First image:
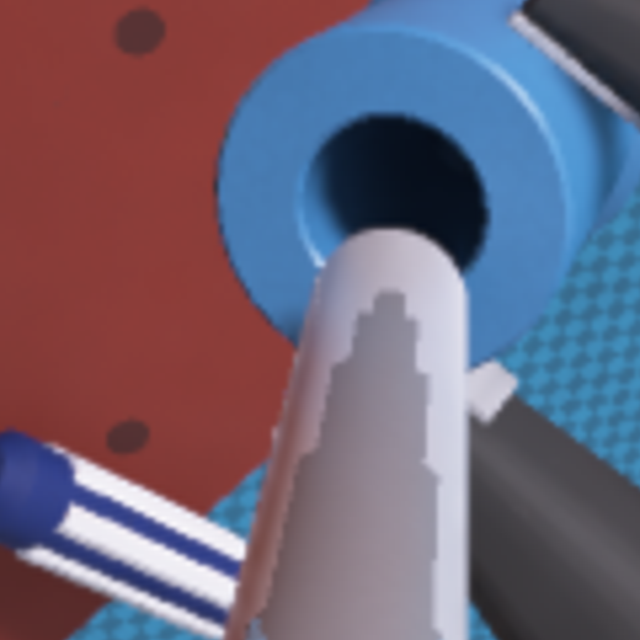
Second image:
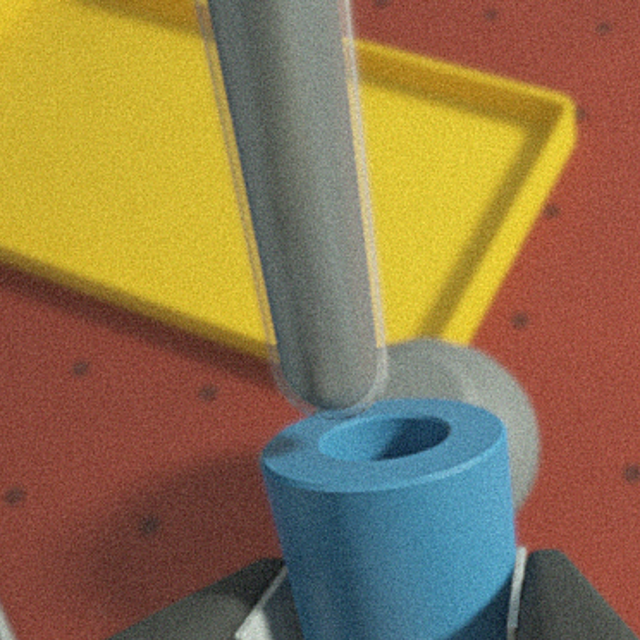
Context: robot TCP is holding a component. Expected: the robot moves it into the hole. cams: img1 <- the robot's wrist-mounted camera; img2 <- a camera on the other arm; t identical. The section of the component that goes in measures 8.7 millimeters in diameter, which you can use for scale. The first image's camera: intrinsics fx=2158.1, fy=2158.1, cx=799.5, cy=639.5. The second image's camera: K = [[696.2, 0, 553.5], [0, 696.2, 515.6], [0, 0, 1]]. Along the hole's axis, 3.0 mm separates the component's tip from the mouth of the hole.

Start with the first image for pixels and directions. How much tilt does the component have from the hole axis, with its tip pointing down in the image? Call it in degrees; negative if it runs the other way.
-1
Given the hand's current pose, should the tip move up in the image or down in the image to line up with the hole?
up
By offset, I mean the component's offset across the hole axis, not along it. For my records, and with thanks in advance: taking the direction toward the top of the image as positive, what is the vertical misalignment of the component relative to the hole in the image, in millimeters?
-3.9 mm
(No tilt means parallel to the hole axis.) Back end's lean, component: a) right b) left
a
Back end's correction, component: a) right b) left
b
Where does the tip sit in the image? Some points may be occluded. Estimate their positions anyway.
(392, 287)
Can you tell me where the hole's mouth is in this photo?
(392, 210)
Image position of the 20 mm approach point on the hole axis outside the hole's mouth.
(314, 287)
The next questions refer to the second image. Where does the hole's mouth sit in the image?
(385, 435)
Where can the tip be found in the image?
(338, 414)
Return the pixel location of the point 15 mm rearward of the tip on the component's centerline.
(308, 222)
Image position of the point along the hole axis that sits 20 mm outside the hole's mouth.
(345, 183)
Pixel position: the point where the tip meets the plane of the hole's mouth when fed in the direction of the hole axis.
(345, 447)
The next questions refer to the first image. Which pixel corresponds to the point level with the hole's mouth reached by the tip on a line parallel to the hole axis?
(402, 276)
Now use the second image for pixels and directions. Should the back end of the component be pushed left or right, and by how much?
Left, 2°
